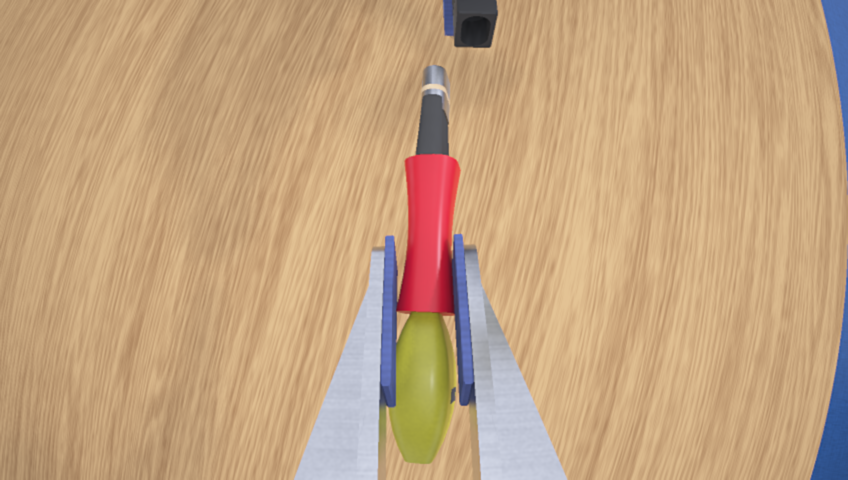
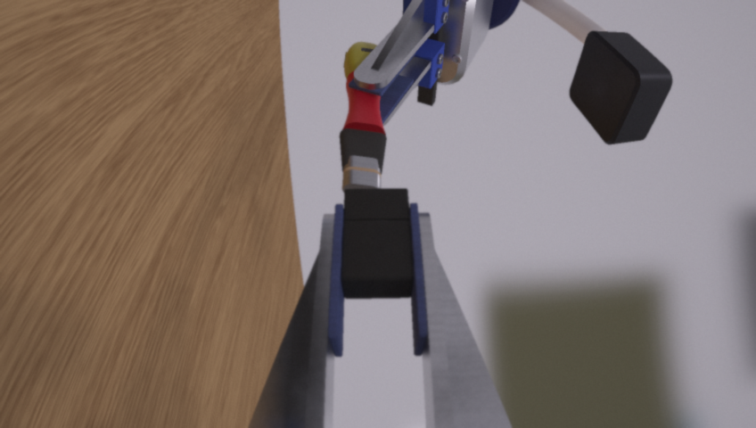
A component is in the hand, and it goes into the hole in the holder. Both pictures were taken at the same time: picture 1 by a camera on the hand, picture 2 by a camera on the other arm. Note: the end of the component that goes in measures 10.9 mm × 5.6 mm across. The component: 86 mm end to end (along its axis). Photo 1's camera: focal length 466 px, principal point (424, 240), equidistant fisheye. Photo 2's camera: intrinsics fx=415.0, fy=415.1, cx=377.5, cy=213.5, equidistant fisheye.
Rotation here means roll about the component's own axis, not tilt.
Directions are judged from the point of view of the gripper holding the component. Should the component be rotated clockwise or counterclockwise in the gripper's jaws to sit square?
Clockwise
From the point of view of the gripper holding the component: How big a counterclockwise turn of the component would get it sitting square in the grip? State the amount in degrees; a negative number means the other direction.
-11
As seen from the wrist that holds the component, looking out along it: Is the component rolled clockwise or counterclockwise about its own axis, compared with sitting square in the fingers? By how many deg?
11° counterclockwise
